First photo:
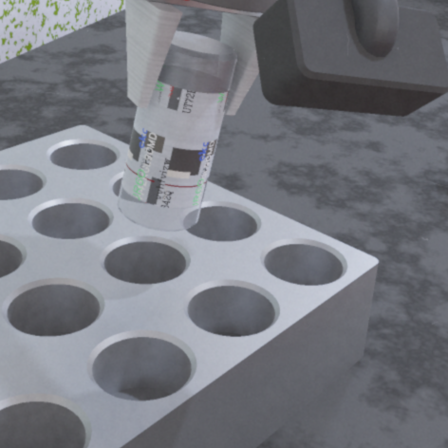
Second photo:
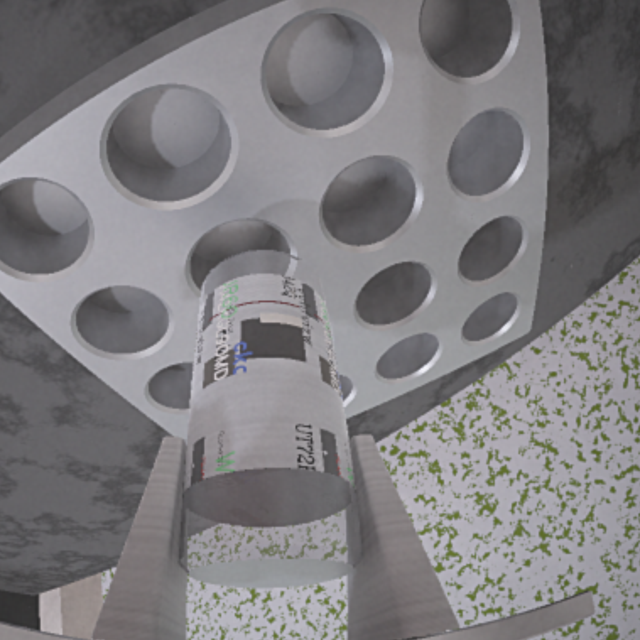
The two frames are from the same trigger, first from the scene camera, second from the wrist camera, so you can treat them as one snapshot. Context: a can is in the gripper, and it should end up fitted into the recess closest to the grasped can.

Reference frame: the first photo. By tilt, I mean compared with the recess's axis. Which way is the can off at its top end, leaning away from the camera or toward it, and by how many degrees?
Away from the camera, 5°

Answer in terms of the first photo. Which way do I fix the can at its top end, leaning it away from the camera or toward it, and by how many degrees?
Toward the camera, 5°

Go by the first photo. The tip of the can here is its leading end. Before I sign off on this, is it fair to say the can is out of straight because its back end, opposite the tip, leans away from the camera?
Yes

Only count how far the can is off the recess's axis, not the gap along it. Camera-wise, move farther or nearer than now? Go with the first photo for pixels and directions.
Farther

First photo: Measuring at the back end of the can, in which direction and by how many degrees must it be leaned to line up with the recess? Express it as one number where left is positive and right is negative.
+10°

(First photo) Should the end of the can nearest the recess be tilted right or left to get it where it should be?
right

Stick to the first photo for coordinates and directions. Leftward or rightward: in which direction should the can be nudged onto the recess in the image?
Leftward
